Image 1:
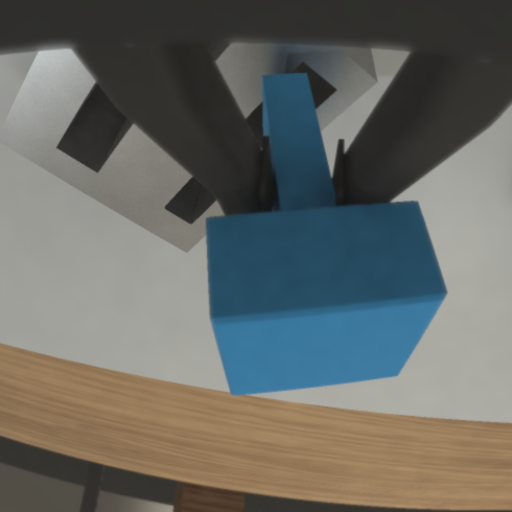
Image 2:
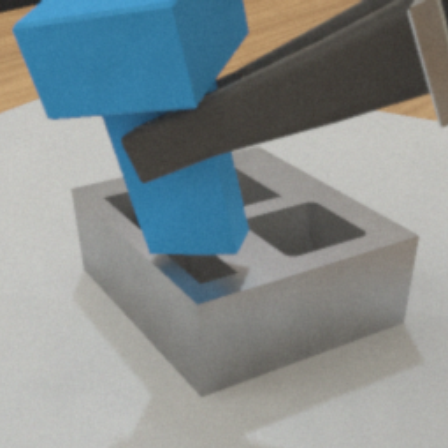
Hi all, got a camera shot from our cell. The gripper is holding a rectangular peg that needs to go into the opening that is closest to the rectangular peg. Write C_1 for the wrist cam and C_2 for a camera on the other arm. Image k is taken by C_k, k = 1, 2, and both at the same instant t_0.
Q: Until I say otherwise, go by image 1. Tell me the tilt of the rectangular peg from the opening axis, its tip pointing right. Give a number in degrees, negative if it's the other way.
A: -10
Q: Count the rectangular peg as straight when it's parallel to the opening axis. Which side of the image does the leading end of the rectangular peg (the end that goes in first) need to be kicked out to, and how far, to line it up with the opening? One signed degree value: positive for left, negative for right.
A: -10°
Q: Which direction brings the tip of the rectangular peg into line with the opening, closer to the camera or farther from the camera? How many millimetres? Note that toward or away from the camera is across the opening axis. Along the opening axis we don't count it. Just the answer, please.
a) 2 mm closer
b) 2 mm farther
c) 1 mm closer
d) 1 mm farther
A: b
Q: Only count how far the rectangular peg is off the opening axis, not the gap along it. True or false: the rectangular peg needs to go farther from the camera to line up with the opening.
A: True
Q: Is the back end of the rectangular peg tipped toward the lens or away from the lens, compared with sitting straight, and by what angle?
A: Away from the lens, 9°
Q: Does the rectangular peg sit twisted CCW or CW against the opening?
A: It sits twisted 40° CCW.
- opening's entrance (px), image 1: (284,109)
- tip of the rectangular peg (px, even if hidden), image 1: (283,112)
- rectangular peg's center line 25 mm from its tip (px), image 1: (292,167)
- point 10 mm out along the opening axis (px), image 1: (282,125)
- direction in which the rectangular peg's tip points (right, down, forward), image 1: [-0.13, -0.82, 0.55]
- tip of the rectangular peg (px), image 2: (199,245)
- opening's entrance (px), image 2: (195,257)
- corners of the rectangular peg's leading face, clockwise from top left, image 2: (166,236), (245,235), (236,254), (154,254)
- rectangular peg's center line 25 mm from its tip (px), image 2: (181,180)
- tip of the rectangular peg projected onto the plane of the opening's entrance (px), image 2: (200,258)
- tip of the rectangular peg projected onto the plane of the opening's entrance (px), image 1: (284,104)
